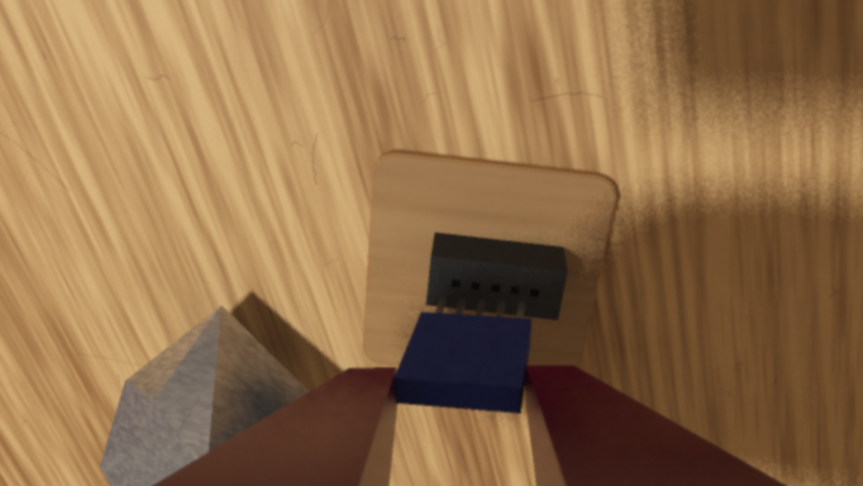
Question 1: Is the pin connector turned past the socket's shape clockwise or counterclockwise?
counterclockwise
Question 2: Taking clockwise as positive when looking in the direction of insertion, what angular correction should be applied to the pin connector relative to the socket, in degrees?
7°
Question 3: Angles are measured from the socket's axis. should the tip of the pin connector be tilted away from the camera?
no
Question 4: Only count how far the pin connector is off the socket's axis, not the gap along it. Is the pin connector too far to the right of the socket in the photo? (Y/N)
N
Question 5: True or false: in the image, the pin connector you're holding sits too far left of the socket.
True
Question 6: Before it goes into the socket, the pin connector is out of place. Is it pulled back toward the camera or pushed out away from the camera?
Pushed out
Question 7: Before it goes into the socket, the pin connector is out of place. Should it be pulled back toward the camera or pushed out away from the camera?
Pulled back
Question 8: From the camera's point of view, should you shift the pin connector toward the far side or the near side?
The near side
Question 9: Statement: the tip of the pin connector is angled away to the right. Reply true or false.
true
